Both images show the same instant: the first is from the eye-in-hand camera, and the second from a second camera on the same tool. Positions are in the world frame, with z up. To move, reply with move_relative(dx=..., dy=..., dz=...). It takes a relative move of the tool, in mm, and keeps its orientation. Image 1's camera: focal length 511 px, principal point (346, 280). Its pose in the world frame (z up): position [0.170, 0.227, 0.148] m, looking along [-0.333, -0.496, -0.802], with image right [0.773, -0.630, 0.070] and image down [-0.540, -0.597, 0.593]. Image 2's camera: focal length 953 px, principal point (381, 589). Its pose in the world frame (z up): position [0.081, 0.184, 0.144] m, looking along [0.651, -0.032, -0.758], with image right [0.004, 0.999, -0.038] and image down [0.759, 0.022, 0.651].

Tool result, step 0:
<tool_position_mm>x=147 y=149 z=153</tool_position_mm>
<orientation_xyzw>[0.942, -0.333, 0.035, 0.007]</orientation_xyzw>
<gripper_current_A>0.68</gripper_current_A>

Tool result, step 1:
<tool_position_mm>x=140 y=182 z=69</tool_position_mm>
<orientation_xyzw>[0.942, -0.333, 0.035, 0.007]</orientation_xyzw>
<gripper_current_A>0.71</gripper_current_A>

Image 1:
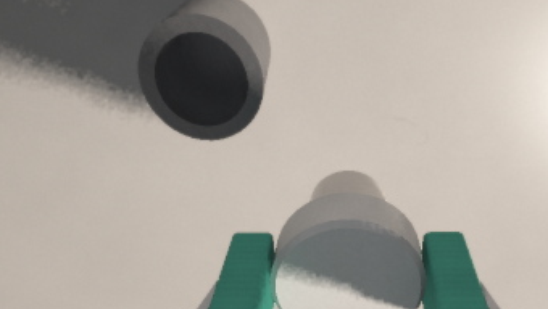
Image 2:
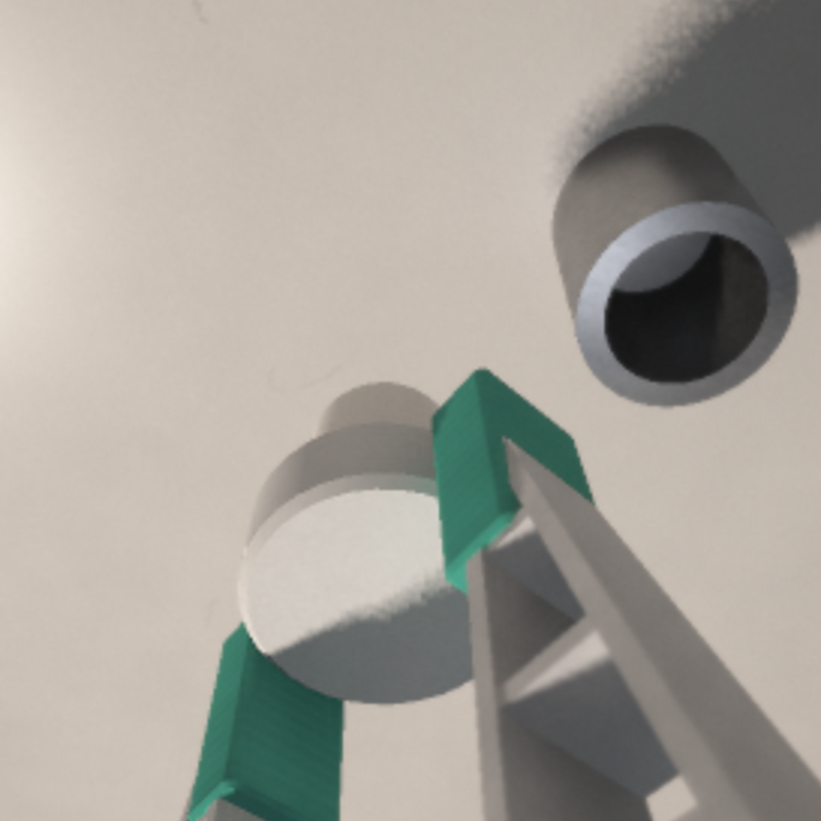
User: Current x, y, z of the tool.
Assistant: x=140 y=182 z=69
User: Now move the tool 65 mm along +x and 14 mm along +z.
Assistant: move_relative(dx=65, dy=0, dz=14)
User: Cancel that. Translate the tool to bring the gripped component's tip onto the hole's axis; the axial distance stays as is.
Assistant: move_relative(dx=-10, dy=37, dz=0)
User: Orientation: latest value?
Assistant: [0.942, -0.333, 0.035, 0.007]
